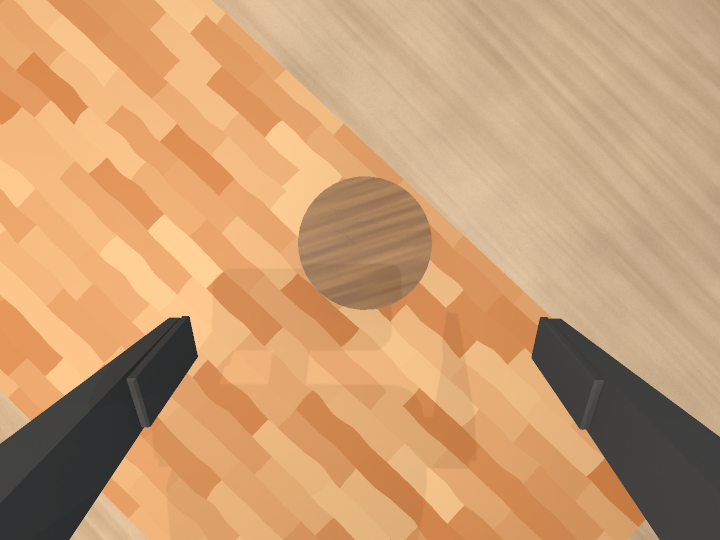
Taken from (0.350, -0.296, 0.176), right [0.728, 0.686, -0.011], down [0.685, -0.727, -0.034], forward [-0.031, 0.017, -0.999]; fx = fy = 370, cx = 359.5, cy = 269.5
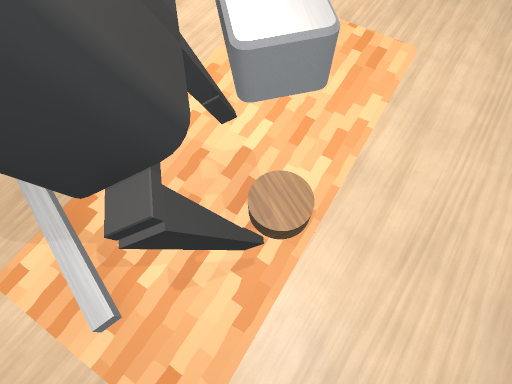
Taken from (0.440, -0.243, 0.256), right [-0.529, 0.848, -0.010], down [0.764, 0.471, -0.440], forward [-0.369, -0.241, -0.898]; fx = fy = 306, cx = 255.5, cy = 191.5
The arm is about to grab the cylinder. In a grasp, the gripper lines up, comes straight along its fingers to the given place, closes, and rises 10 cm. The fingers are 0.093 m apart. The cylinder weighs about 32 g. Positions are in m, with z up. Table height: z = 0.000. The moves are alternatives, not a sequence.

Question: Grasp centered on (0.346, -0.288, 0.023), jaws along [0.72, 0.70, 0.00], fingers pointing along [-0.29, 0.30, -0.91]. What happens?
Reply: It slips out of the fingers as they lift.

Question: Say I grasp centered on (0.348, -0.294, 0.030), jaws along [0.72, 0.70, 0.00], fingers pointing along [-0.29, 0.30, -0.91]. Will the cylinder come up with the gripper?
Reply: No

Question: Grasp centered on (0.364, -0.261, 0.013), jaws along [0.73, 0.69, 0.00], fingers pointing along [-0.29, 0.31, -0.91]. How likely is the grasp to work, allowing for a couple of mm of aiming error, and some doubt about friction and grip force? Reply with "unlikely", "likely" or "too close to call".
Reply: unlikely

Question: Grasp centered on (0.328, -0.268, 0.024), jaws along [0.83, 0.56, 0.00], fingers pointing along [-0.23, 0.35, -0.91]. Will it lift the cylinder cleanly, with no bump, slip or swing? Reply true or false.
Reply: false
